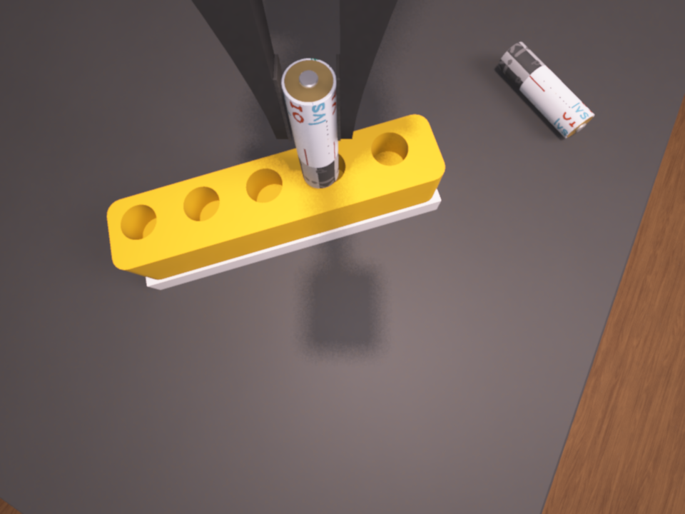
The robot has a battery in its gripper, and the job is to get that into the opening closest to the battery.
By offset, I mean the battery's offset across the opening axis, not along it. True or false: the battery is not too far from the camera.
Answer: True

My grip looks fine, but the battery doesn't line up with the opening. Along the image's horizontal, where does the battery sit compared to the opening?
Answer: To the left of it.

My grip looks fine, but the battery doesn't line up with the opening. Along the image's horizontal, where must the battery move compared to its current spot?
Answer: To the right of it.

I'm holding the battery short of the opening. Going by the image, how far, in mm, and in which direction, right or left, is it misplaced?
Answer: 3.9 mm, left

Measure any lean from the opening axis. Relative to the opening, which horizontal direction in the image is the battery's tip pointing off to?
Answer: Left

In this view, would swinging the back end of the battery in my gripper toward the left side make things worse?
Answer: No

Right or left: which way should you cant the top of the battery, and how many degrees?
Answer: Left, 4 degrees
